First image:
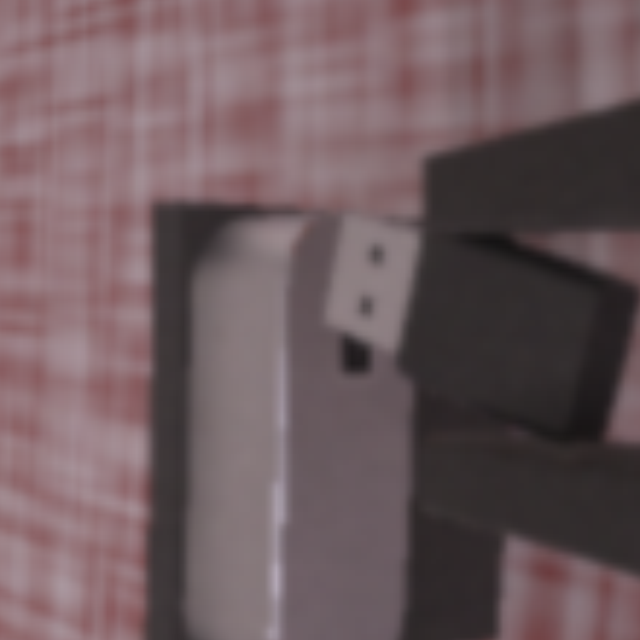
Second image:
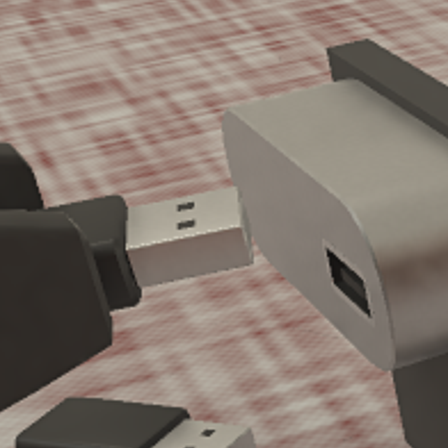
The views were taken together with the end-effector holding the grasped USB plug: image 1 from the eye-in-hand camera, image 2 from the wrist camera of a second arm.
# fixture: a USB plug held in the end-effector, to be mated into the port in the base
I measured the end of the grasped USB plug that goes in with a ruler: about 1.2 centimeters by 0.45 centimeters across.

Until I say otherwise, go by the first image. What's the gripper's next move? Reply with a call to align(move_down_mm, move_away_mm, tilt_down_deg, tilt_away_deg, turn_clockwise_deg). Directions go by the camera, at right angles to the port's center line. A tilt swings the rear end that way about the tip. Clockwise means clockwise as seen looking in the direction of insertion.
align(5.8, 11.6, -16, -2, 0)

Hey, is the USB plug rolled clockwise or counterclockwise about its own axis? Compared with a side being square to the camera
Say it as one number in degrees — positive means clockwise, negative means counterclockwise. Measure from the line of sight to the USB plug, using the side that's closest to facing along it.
-12
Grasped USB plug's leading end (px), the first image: (348, 267)
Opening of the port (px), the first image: (356, 320)
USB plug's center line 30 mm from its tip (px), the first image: (573, 353)
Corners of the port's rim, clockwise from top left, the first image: (341, 265), (372, 267), (371, 375), (340, 375)
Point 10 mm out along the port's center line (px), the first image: (418, 321)
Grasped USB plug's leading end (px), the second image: (246, 224)
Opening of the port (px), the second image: (348, 281)
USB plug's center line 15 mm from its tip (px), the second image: (102, 253)
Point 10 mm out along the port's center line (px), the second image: (264, 306)
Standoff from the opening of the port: 11.0 mm
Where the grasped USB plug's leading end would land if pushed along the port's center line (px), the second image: (344, 198)
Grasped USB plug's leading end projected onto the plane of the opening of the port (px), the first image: (279, 269)

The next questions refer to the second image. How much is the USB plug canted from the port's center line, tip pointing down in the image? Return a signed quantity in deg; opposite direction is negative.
4
